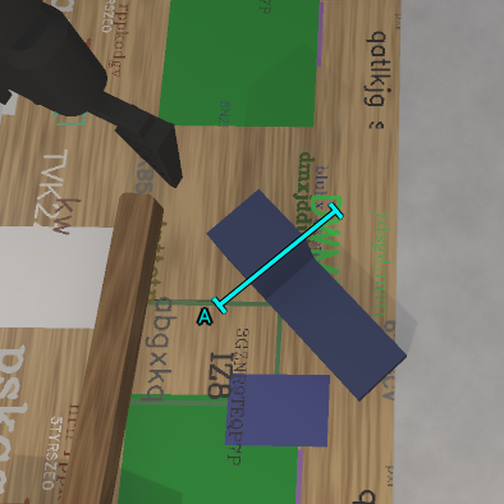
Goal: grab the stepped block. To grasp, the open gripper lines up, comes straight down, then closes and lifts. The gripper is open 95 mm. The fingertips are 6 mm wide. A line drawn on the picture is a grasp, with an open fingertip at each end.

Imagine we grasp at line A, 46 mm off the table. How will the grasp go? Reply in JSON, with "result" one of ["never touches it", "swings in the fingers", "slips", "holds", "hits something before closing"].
{"result": "holds"}
